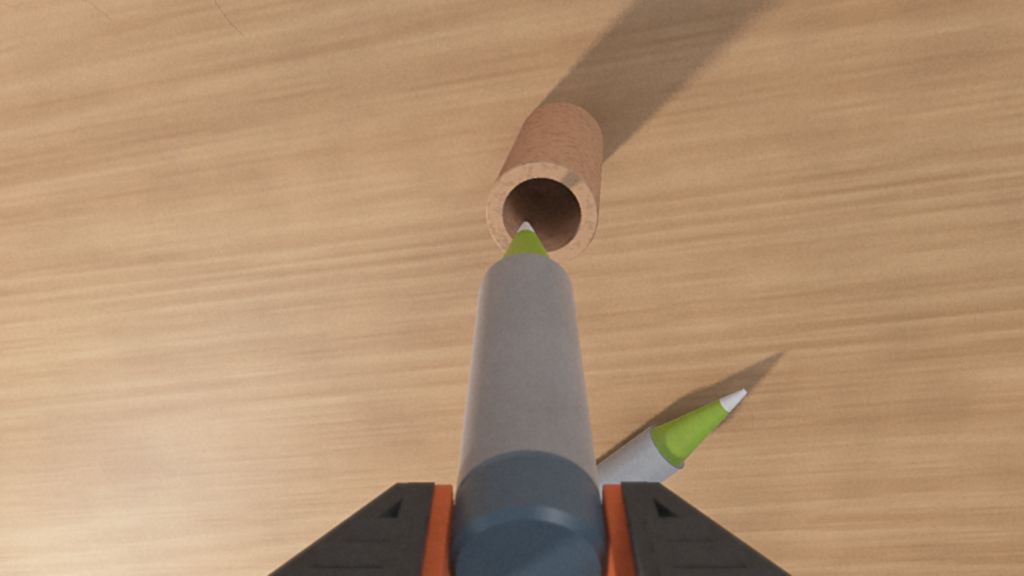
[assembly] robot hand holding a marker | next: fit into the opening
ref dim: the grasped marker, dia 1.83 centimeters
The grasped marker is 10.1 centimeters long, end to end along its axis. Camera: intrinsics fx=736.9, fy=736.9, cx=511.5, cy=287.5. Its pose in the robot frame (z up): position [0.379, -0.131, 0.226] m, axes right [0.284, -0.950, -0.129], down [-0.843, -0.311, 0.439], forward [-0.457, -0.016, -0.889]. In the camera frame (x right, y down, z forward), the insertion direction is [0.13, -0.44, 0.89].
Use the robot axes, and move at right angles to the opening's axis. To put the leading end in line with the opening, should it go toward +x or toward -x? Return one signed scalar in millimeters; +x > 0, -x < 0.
+2.2

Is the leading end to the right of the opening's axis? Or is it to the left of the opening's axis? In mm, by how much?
Left, 3.0 mm

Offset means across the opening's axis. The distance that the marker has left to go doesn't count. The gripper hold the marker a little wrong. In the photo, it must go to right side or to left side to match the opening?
Right side

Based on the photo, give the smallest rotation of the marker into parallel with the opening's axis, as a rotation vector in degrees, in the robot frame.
[-7, -1, 0]

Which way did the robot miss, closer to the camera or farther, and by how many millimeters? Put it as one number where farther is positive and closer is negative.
+2.1 mm

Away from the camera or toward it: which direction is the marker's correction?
Toward the camera.

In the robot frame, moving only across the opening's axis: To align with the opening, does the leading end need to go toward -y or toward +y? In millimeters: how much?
-y, 2.9 mm

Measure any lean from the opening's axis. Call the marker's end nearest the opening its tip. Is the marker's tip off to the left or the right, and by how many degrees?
The left, 7°

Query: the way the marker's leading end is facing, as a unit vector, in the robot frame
[-0.01, 0.12, -0.99]

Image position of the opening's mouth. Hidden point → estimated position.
(541, 215)

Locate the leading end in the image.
(525, 225)

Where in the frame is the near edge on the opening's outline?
(552, 179)

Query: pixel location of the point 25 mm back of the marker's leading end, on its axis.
(526, 272)

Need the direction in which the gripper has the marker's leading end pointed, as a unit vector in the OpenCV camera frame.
[0.01, -0.46, 0.89]

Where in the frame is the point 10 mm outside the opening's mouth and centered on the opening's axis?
(537, 231)

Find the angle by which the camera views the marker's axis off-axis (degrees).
23 degrees

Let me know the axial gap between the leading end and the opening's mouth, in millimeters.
3.4 mm

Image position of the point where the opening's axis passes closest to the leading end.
(540, 221)

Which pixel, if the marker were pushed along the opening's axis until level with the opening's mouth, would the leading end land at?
(527, 220)

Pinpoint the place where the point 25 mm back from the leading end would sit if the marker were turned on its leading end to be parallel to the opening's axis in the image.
(512, 270)
